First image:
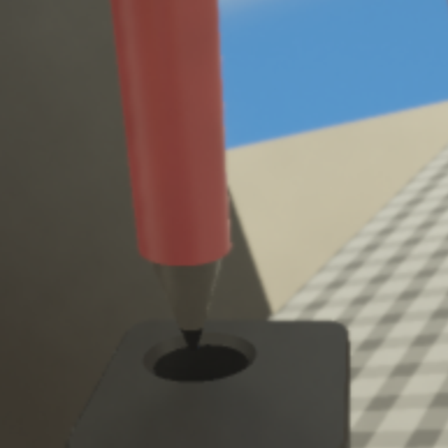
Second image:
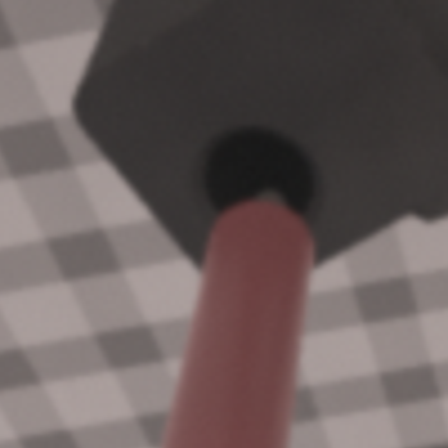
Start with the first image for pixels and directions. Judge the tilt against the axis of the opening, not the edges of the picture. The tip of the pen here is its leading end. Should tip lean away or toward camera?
toward
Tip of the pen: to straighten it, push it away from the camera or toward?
Toward
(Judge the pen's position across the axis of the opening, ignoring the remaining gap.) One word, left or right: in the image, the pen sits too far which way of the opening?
left
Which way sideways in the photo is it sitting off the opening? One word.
left
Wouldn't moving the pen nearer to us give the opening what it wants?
No
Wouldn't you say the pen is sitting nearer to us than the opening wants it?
Yes
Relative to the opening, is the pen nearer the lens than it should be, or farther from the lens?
Nearer
